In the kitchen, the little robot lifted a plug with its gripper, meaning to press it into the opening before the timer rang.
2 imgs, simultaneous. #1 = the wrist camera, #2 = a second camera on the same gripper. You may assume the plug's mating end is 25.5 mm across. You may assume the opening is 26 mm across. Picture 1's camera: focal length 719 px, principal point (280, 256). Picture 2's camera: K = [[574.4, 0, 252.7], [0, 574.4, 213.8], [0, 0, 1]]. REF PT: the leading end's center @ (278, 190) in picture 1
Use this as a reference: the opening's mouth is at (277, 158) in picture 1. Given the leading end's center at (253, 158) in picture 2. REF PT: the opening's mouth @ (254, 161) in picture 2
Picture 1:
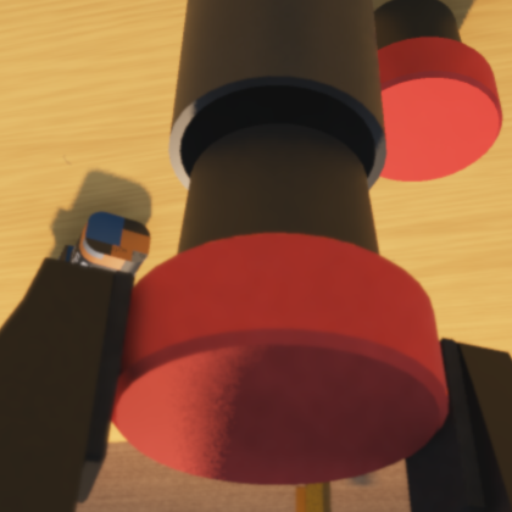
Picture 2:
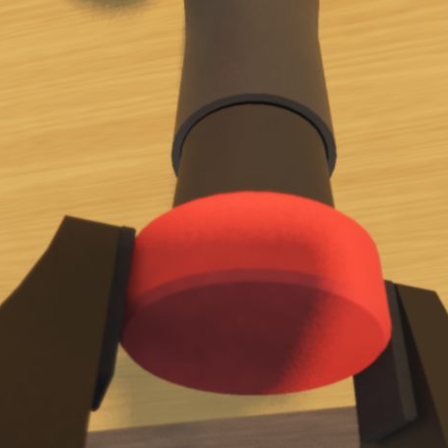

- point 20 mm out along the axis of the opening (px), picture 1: (275, 287)
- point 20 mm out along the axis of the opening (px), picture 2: (255, 251)
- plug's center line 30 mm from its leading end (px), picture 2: (253, 320)
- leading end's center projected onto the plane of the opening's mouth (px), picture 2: (253, 147)
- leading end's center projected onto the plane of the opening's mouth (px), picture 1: (278, 174)
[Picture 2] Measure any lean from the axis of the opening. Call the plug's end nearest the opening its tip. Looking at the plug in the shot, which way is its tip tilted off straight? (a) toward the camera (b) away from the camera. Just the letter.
a
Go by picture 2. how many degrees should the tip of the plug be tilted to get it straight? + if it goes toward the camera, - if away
-4°
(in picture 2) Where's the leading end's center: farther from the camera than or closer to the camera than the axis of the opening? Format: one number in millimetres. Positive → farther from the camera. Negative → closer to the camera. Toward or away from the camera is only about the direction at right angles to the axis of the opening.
-3.2
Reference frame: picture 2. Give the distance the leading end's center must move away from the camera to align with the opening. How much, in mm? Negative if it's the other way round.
3.2
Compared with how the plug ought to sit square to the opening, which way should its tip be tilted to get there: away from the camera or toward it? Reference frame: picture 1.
Toward it
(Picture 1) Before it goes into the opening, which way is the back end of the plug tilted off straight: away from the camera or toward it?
The back end is tilted 4° toward the camera.
